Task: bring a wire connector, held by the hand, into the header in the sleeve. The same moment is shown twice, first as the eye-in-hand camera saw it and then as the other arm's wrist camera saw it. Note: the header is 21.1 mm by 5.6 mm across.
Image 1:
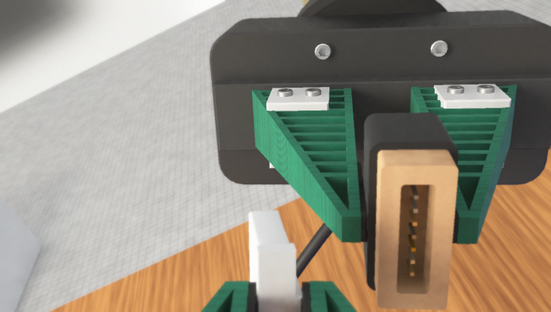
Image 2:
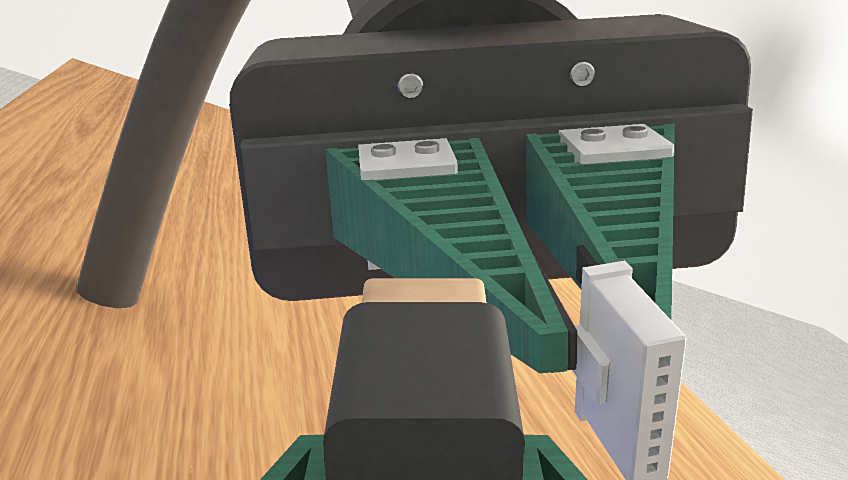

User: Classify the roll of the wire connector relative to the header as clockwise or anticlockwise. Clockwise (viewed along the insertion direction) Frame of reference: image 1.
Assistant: clockwise
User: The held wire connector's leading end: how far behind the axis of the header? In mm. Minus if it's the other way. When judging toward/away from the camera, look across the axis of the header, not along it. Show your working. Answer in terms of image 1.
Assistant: Image 1: leading end at x=264, y=263, header at x=415, y=241
Image 2: leading end at x=657, y=416, header at x=424, y=391
Let g be the gap along the axis, d the offset away from image 1's camera, and s the offset to the right in image 1
s ≈ -25.9 mm
In image 1 it looks -1.9 mm out along the axis: 0.52 g + 0.83 d + 0.22 s = -1.9
In image 2 it looks -2.8 mm out along the axis: 0.59 g - 0.8 d = -2.8
Solving: g = 0.8 mm, d = 4.1 mm
Answer: 4.1
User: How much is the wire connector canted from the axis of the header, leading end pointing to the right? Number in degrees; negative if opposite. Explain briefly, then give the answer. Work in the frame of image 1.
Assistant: Leading end at x=264, y=263
10 mm back along its center line: x=271, y=295
If it were straight, that would be at x=256, y=298
The difference has a component of 15.5 px to the right
At about 6.28 px/mm, that's 15.5 / 6.28 = 2.5 mm
Its tail end leans asin(2.5 / 10) = 14° that way, so its leading end points to the left
Answer: -14
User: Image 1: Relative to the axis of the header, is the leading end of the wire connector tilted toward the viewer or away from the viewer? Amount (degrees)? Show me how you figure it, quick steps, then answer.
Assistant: Leading end at x=264, y=263
10 mm back along its center line: x=271, y=295
If it were straight, that would be at x=256, y=298
The difference has a component of 1.3 px toward the viewer
At about 5.31 px/mm, that's 1.3 / 5.31 = 0.2 mm
Its tail end leans asin(0.2 / 10) = 1° that way, so its leading end points away from the viewer
Answer: 1° away
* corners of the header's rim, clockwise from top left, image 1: x=401, y=184, x=436, y=184, x=428, y=294, x=396, y=293
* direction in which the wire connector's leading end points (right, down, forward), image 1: [-0.15, -0.33, 0.93]
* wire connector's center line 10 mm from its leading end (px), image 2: x=617, y=364
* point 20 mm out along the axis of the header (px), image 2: x=424, y=297
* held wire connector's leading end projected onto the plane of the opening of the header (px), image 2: x=660, y=422
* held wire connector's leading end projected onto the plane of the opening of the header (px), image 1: x=264, y=260
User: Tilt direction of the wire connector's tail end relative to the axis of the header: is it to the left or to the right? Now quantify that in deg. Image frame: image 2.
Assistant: 14° left
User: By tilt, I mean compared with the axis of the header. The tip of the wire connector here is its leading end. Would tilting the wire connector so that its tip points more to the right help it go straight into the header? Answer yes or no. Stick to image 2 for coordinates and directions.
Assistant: no
